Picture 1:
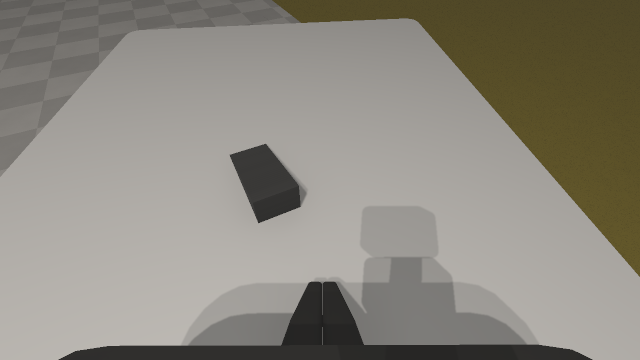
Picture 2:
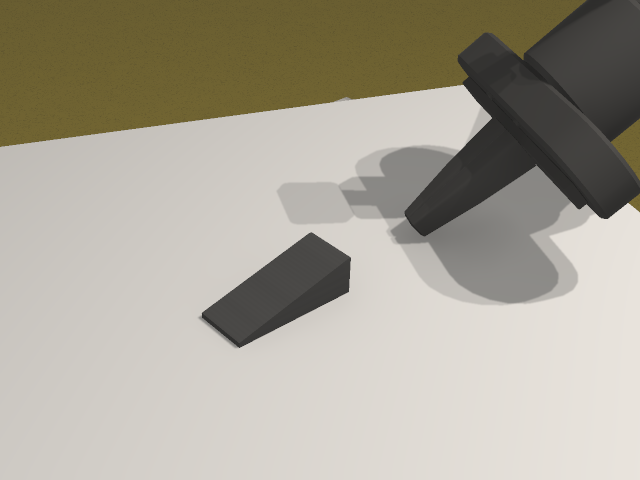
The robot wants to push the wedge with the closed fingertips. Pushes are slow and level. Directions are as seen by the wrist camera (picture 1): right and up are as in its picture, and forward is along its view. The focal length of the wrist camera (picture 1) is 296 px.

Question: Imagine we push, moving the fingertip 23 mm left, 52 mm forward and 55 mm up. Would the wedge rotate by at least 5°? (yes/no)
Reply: yes

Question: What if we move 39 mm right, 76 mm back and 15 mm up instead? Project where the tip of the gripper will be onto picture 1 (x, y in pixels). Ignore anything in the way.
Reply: (472, 344)

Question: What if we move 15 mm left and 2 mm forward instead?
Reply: (293, 291)

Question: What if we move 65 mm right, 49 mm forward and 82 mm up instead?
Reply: (416, 146)
